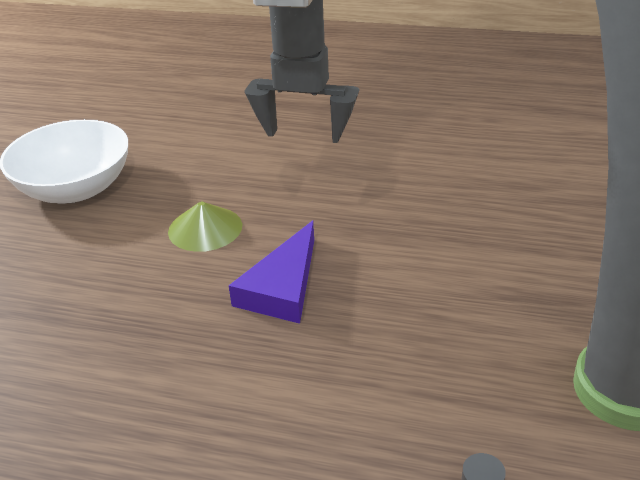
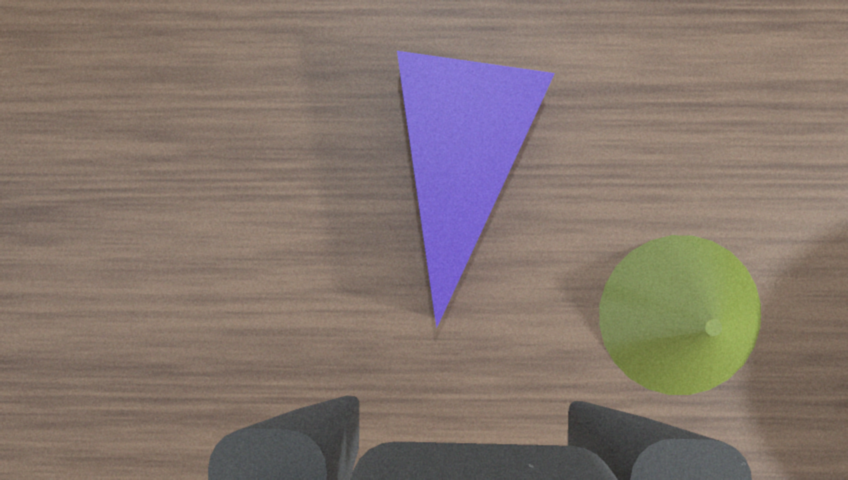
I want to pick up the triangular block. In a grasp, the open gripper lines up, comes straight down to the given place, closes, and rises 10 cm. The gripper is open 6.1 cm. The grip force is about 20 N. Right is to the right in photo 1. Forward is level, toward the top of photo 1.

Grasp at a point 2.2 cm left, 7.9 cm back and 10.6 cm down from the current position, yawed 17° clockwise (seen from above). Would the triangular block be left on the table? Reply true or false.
false
